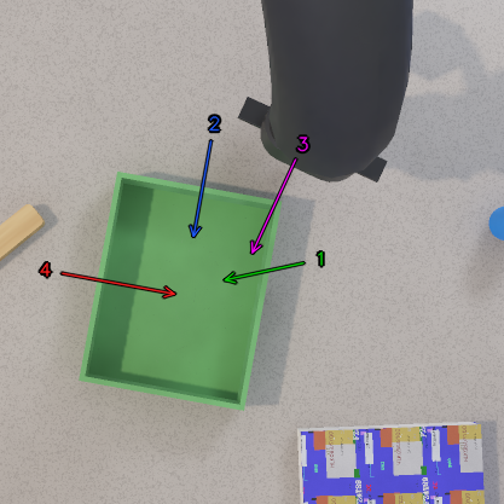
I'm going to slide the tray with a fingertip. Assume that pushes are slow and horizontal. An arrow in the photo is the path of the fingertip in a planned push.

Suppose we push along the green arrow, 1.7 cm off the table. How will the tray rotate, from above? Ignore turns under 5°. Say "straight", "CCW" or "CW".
straight
